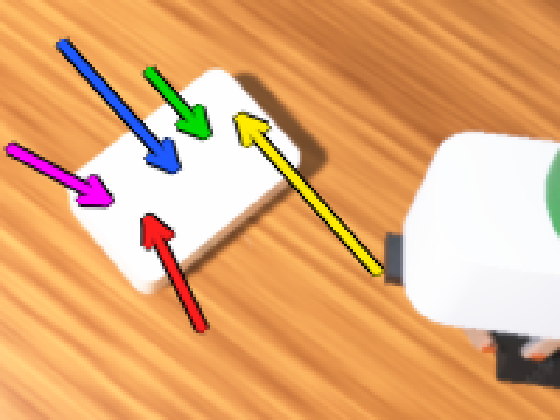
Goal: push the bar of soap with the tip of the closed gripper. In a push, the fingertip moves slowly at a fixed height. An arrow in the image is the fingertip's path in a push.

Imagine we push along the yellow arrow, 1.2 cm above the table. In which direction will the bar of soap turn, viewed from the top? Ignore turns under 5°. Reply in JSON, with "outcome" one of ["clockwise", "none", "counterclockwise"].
{"outcome": "counterclockwise"}
